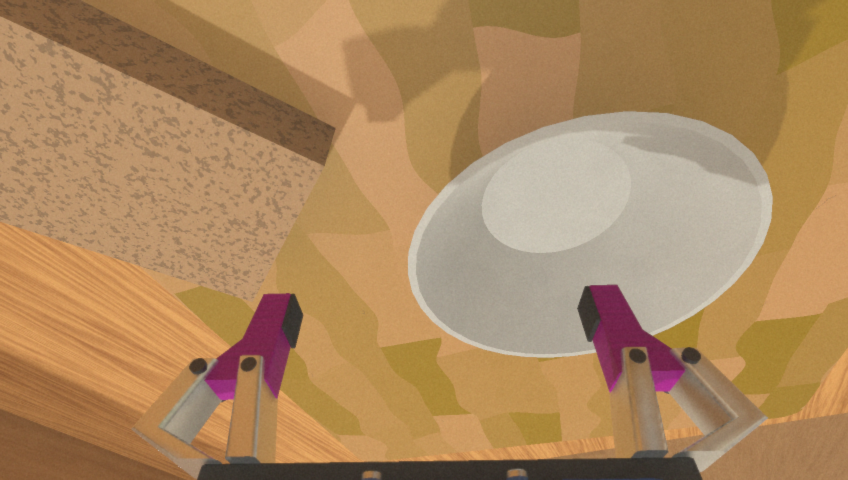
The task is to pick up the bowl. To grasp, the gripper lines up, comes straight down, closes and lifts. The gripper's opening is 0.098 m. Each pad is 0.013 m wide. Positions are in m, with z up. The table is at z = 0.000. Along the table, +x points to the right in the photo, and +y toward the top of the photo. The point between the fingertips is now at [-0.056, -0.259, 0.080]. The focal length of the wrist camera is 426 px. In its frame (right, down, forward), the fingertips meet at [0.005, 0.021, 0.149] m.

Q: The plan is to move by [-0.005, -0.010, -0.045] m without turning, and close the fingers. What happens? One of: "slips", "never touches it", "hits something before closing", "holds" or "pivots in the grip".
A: pivots in the grip

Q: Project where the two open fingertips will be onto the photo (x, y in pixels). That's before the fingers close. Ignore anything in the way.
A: [313, 235] and [535, 228]

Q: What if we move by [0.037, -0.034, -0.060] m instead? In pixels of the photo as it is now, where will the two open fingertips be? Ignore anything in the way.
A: [410, 250] and [605, 244]

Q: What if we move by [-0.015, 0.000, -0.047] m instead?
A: [288, 216] and [517, 209]

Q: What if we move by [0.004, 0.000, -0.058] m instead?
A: [335, 200] and [555, 193]

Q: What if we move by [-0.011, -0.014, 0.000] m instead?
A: [279, 325] and [541, 319]

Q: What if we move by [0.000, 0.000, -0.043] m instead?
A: [320, 223] and [553, 216]

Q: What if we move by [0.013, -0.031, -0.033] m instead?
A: [355, 287] and [571, 281]

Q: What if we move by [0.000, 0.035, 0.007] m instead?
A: [269, 248] and [619, 238]

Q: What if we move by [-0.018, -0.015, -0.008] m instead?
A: [265, 309] and [518, 303]
